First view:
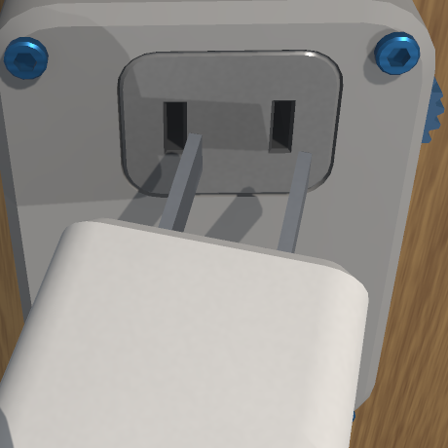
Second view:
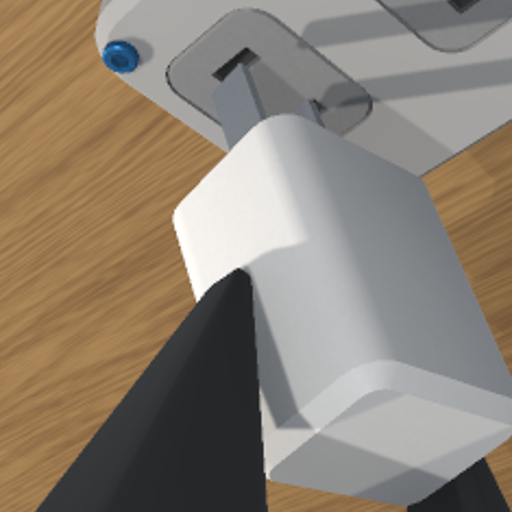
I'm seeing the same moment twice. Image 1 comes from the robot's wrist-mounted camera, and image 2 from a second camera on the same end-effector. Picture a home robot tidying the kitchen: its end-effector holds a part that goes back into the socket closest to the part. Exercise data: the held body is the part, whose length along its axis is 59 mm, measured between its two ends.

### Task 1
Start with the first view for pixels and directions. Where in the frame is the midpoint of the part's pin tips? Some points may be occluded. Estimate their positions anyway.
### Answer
[249, 158]
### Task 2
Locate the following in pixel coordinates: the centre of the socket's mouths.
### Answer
[228, 128]
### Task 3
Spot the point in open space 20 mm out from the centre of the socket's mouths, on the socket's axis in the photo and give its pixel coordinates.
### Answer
[239, 239]
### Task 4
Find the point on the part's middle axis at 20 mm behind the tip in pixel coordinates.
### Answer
[211, 303]
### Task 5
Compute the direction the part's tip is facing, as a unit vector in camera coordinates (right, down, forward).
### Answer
[0.26, -0.74, 0.62]
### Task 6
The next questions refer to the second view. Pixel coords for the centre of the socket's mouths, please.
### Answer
[270, 92]
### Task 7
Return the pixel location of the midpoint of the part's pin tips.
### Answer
[263, 96]
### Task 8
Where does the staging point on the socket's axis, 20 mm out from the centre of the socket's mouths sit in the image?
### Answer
[255, 198]
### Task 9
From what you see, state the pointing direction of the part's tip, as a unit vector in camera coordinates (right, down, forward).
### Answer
[-0.30, -0.82, 0.49]
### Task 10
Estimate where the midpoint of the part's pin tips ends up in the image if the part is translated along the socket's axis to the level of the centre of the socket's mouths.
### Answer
[266, 77]
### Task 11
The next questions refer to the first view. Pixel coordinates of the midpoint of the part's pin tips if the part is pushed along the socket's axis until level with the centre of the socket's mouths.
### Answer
[247, 139]
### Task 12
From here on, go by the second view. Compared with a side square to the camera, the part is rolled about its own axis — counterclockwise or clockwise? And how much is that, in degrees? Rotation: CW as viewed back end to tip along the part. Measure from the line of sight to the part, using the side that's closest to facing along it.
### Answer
Counterclockwise, 34°
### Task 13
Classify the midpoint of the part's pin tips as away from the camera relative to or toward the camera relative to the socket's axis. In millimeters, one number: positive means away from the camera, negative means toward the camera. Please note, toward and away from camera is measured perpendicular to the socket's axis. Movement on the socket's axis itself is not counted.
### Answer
-2.7
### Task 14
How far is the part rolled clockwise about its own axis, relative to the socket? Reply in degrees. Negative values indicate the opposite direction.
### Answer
0
